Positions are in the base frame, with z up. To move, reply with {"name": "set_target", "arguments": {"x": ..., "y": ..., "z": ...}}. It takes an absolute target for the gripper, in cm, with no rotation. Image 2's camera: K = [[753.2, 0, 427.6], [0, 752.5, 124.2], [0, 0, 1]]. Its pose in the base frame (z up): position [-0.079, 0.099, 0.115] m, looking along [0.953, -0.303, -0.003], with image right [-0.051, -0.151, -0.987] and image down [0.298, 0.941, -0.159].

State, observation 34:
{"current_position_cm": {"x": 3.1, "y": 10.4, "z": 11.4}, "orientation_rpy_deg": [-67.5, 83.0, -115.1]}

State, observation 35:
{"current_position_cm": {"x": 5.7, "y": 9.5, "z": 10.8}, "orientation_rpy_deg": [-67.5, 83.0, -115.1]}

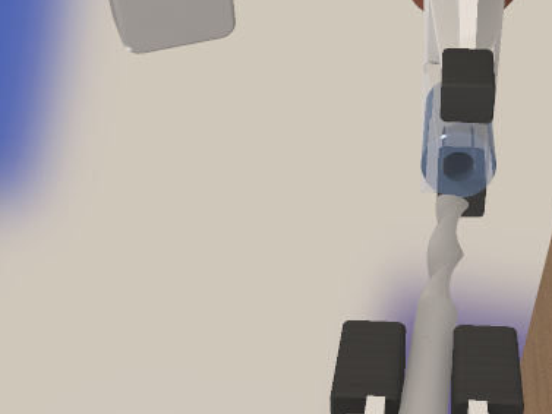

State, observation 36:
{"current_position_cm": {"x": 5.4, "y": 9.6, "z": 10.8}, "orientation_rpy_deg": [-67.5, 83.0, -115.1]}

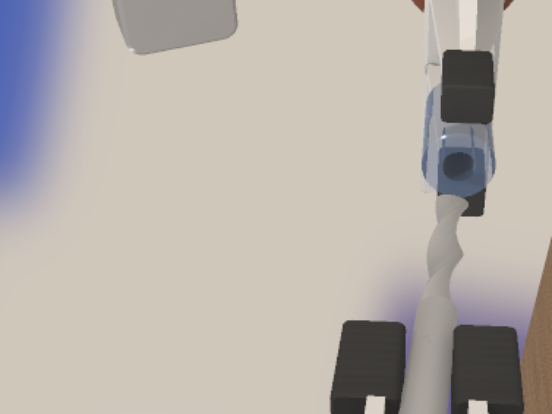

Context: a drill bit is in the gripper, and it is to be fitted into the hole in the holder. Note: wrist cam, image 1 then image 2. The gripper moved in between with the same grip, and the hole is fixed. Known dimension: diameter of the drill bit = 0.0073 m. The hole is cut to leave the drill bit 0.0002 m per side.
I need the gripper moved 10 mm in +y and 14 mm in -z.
{"name": "set_target", "arguments": {"x": 5.4, "y": 10.6, "z": 9.4}}
